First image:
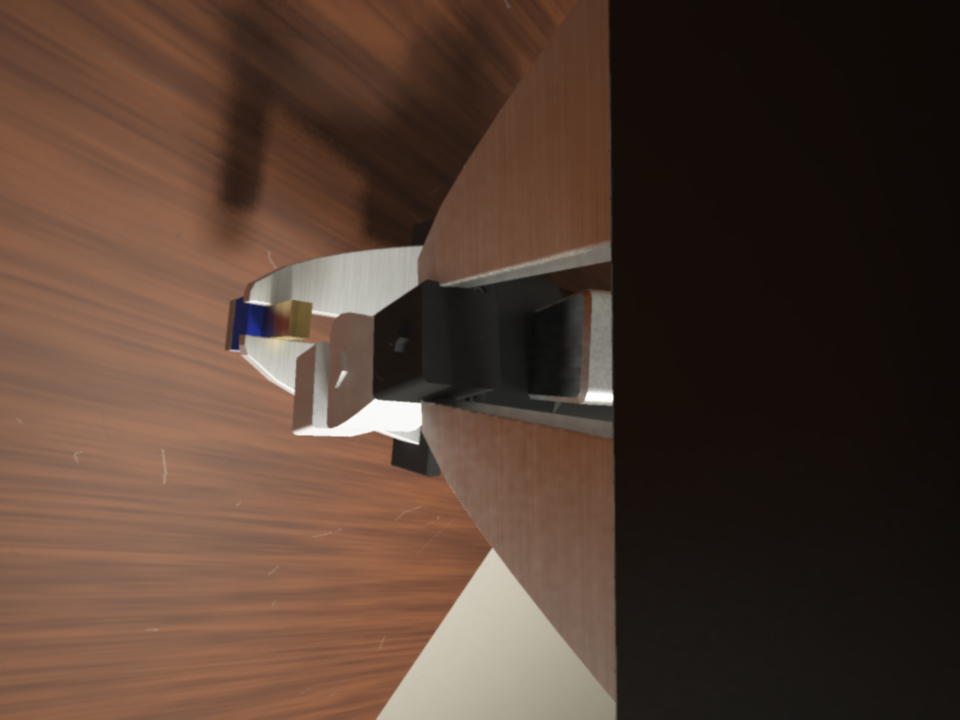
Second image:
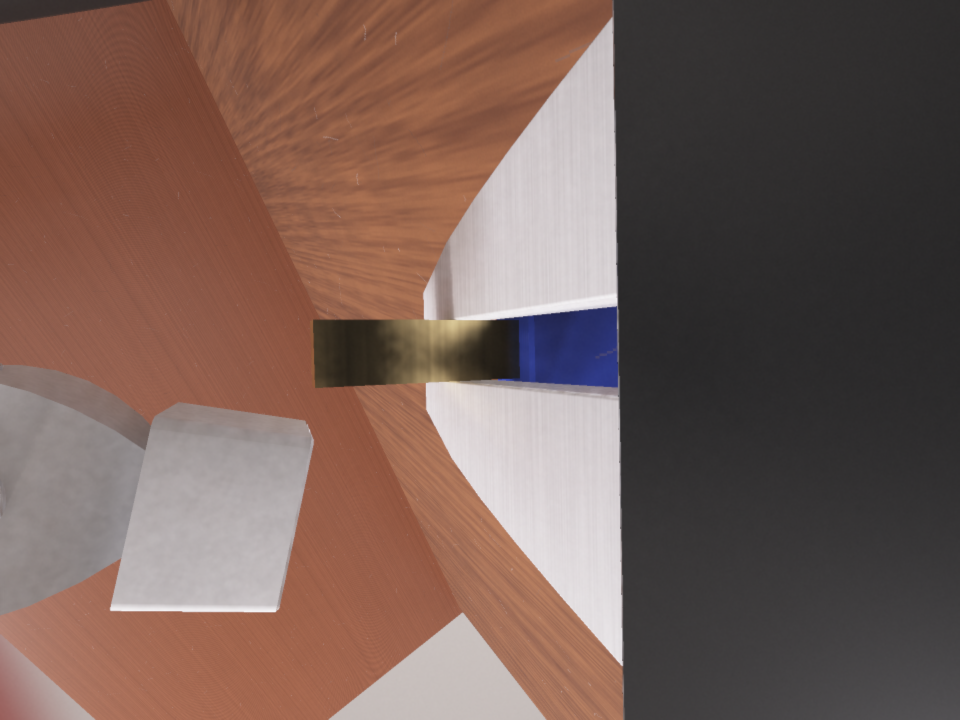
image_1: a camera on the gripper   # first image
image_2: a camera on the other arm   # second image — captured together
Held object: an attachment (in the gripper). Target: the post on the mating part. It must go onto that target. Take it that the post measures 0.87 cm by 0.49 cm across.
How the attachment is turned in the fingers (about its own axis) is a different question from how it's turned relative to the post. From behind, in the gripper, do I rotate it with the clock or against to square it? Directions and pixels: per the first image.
against
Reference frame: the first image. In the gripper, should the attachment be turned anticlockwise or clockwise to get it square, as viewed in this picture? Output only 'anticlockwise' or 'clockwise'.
anticlockwise
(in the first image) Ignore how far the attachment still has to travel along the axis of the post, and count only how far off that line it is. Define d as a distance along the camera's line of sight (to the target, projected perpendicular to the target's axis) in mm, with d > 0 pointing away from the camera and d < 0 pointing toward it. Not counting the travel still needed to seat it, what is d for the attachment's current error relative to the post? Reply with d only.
6
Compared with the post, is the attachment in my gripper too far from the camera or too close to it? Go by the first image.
It's too far from the camera.
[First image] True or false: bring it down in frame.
False
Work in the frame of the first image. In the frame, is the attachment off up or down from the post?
down
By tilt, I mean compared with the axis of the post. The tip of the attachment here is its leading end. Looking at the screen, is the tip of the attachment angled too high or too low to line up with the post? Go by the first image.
Too low
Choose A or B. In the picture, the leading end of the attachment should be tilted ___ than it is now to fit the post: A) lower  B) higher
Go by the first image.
B
